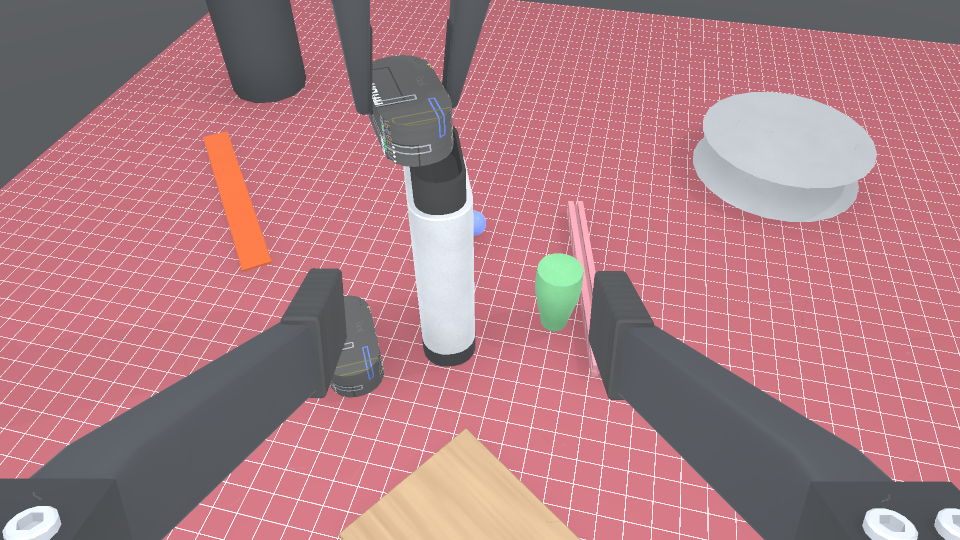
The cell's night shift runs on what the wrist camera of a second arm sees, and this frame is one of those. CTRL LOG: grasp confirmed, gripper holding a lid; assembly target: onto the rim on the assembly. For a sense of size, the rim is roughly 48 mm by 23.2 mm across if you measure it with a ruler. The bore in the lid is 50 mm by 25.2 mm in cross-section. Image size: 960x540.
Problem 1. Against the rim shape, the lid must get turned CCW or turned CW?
CW
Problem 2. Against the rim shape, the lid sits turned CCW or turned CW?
CCW
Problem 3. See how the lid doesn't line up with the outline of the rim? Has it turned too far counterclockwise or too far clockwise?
counterclockwise
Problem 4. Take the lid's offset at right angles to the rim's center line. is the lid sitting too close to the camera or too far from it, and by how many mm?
too far from the camera, 7.4 mm
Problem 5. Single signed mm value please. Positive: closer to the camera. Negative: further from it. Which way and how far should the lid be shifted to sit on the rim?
7.4
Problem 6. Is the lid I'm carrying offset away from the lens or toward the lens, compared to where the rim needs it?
It's offset away from the lens.
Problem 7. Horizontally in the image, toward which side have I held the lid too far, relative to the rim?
The left.
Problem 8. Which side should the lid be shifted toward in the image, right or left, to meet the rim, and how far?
Right, 10.1 mm
